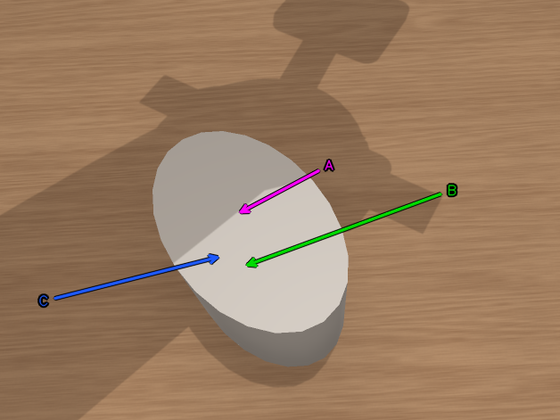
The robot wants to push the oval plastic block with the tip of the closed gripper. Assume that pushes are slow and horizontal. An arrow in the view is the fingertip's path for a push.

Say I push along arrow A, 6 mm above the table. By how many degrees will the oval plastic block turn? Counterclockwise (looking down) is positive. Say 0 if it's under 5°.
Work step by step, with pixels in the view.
The push goes from (318, 170) to (241, 211).
In the view, it goes mostly left.
The center of mass is at (255, 251). Projected to the push's height, it's at (261, 270).
The push's line passes above the center of mass.
Pushing left, above the center of mass, turns it counterclockwise.
Answer: 27
